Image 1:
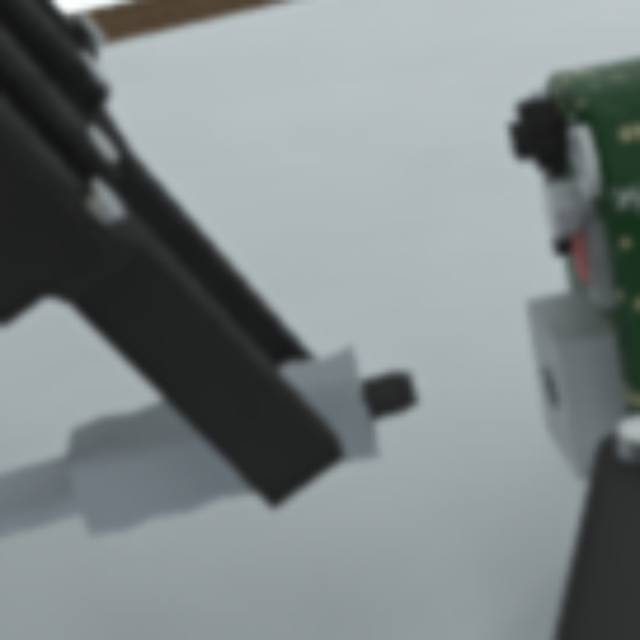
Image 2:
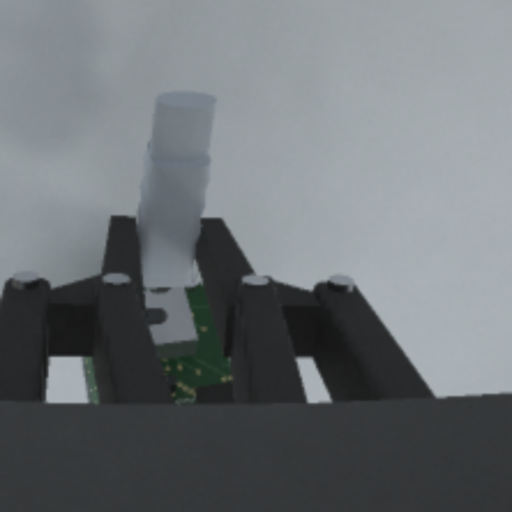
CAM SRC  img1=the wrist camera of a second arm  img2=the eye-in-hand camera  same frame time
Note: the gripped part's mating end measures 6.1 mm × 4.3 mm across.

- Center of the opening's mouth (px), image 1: x=551, y=388
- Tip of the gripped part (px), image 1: x=414, y=387
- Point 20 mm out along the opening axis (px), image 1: x=382, y=426
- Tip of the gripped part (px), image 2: x=158, y=288
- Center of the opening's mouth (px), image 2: x=153, y=316
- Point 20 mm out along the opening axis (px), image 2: x=157, y=262
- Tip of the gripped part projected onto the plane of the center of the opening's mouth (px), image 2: x=155, y=329
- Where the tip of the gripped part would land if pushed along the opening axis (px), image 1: x=546, y=357
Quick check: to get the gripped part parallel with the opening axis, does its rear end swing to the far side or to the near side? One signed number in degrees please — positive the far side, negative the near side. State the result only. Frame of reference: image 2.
-6
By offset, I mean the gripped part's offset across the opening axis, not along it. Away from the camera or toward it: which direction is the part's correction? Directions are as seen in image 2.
Away from the camera.
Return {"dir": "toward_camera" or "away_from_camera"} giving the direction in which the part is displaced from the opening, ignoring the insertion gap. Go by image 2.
{"dir": "toward_camera"}
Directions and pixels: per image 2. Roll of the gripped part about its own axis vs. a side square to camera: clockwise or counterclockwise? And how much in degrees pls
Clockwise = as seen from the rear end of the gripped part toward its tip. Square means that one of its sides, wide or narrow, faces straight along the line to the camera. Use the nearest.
Unclear from this view: somewhere between 0° and 27° counterclockwise. A closer look or another angle would help.
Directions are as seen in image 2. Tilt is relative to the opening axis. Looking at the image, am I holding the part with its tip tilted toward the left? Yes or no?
Yes
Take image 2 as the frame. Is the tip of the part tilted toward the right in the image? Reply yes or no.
no
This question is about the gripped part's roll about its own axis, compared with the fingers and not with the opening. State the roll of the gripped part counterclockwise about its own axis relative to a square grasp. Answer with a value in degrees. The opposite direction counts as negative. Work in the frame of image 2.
+6
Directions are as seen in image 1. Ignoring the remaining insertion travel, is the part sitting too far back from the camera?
No.
